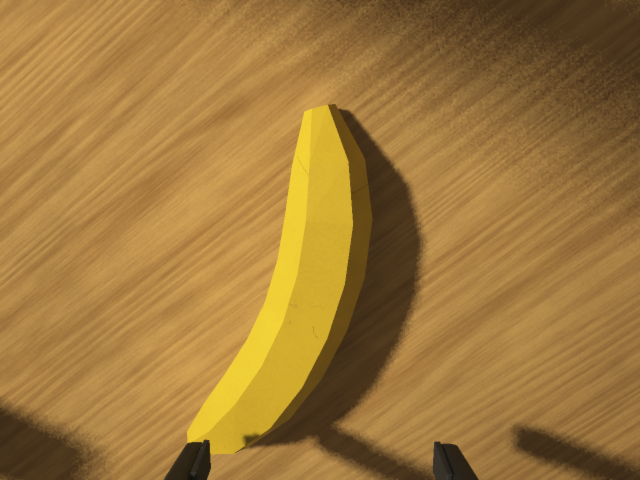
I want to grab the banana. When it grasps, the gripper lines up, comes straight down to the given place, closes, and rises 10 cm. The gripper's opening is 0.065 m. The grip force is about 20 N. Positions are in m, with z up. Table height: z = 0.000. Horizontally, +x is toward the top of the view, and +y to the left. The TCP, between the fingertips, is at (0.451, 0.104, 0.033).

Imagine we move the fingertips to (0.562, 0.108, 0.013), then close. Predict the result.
The fingers miss it, and close on air.
